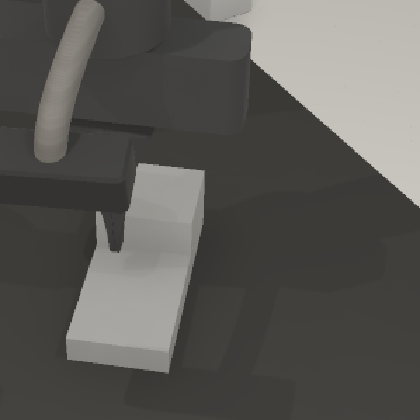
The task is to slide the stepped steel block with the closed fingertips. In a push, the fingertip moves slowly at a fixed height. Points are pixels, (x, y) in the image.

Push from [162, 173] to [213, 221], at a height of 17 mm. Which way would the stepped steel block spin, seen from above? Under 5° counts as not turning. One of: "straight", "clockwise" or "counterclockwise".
clockwise
